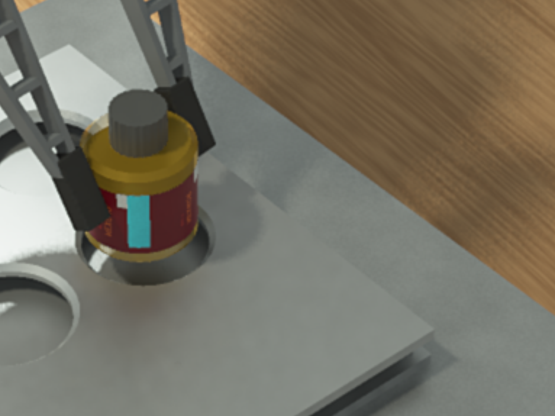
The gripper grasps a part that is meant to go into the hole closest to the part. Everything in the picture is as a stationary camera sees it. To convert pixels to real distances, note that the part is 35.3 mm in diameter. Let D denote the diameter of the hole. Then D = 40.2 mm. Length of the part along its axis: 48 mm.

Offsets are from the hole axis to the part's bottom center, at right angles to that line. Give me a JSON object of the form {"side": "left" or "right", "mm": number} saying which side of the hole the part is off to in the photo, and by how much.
{"side": "left", "mm": 1}
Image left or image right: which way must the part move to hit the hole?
Image right
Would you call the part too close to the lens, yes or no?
No
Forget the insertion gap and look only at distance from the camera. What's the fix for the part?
Move it toward the camera.
